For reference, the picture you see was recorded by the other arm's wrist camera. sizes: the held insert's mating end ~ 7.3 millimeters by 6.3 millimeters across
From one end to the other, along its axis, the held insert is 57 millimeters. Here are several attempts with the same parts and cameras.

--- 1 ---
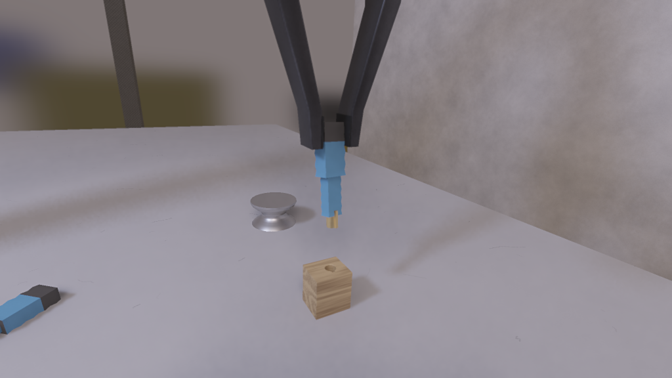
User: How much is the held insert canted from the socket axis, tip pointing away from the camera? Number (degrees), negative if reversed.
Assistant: -8
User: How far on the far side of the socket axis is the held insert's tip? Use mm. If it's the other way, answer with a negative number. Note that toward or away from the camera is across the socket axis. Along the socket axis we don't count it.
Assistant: -3
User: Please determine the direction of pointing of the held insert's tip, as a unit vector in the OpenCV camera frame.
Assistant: [0.02, 0.98, 0.18]
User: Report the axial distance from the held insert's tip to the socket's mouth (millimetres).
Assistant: 28 mm

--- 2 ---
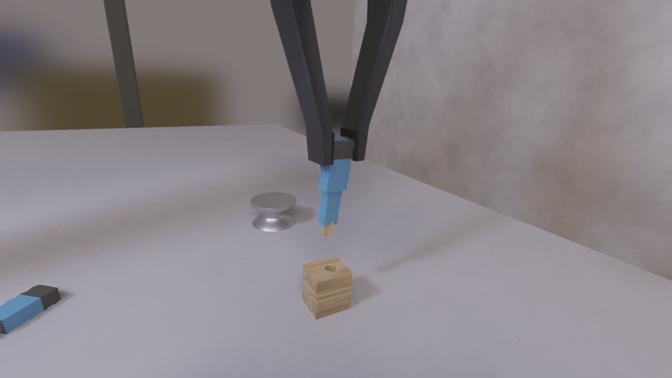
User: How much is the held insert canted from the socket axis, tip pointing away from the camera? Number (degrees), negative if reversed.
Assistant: 3
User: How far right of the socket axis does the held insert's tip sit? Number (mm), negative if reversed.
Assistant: -3
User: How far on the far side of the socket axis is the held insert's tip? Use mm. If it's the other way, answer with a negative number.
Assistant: 5
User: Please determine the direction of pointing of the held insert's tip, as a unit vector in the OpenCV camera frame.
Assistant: [-0.14, 0.92, 0.38]
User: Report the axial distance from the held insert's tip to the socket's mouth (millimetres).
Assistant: 20 mm

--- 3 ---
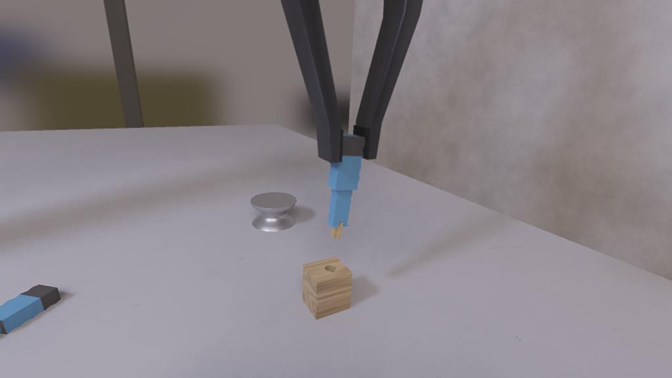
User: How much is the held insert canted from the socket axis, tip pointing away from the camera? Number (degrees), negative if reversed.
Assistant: -3
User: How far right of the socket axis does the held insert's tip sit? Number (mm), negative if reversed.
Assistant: 2
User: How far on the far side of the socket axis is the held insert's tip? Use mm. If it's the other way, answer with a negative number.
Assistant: -2
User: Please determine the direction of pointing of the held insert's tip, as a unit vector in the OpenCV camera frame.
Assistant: [-0.13, 0.95, 0.28]
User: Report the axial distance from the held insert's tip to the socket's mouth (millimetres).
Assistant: 22 mm

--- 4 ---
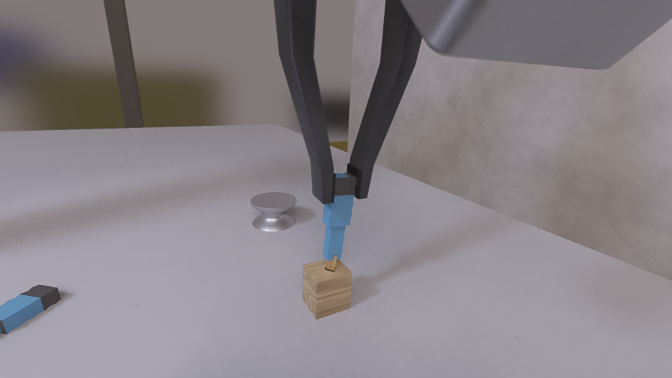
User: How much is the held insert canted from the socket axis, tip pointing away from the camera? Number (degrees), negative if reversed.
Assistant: -1
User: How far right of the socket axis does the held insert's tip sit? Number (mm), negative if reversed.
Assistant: 0
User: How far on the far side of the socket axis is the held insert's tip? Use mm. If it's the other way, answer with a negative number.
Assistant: 0
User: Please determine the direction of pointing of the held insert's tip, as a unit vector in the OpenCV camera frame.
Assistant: [-0.12, 0.95, 0.30]
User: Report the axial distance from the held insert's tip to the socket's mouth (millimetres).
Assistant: 0 mm

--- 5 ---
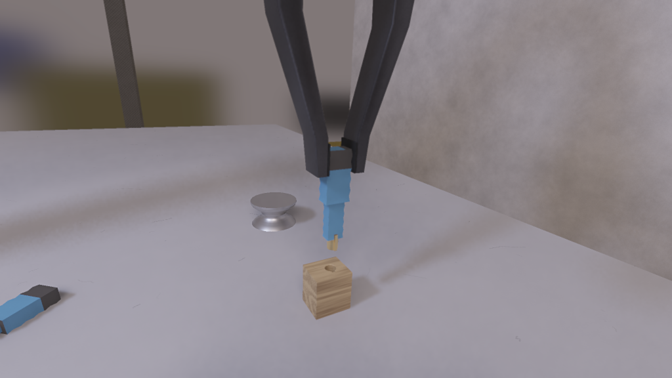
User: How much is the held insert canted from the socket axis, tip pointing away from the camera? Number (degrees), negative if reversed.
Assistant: 1
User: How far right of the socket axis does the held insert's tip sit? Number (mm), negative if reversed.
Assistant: 1
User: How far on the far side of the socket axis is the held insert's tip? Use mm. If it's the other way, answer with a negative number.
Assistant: -4
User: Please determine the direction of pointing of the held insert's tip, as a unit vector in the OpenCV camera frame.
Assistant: [-0.04, 0.94, 0.34]
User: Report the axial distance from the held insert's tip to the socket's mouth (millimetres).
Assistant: 16 mm

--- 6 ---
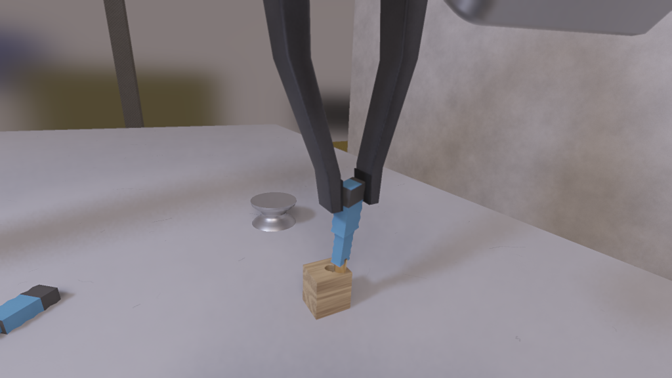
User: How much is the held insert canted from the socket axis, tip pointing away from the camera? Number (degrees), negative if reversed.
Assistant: 9
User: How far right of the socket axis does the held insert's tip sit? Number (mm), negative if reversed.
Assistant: 5
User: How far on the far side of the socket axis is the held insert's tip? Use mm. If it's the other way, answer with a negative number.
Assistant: -3
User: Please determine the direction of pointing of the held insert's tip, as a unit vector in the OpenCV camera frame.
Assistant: [-0.11, 0.88, 0.46]
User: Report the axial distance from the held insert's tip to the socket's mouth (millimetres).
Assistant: 1 mm

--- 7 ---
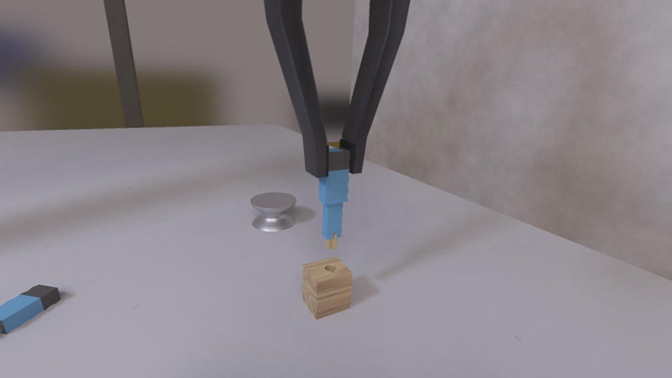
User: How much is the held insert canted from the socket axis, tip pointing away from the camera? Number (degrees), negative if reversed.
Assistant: 0
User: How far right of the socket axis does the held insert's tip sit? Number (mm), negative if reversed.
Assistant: 0
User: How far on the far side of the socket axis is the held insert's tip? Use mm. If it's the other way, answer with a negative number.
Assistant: 0
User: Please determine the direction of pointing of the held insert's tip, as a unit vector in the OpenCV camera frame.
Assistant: [-0.04, 0.95, 0.32]
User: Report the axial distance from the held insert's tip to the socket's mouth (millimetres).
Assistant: 14 mm

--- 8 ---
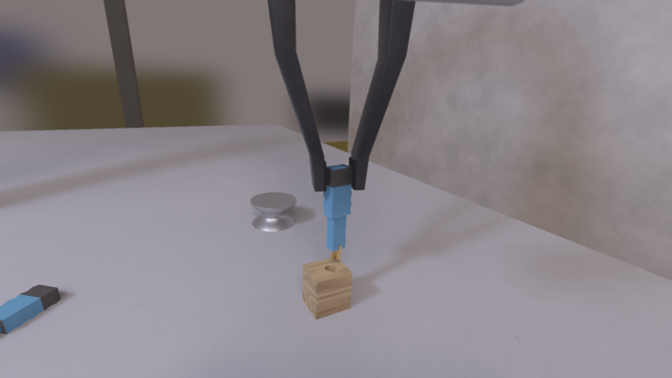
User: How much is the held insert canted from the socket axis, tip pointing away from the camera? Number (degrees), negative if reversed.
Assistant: -1
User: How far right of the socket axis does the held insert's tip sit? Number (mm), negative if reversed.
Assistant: 3
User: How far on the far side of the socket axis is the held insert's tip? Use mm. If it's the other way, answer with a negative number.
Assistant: 7
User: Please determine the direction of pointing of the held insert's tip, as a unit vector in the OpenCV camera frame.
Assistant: [-0.03, 0.95, 0.30]
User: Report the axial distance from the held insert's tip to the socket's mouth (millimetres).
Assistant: 3 mm
